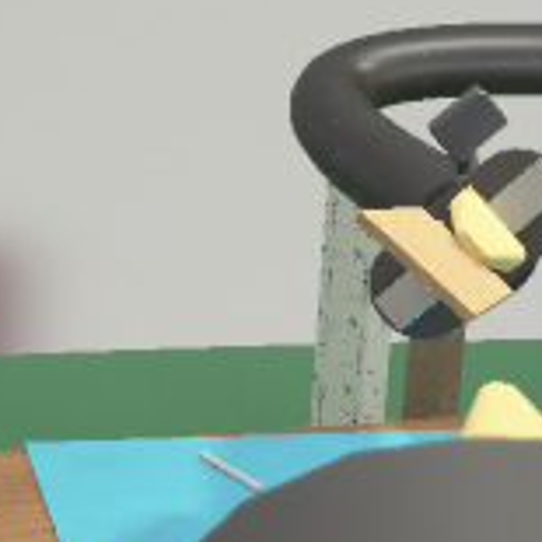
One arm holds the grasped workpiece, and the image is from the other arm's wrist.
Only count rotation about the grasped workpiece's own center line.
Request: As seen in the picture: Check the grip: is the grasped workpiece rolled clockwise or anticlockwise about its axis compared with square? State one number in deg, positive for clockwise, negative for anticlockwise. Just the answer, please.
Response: -7.7
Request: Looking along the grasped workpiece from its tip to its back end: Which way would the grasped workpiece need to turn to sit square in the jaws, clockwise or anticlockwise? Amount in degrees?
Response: clockwise, 7.7°
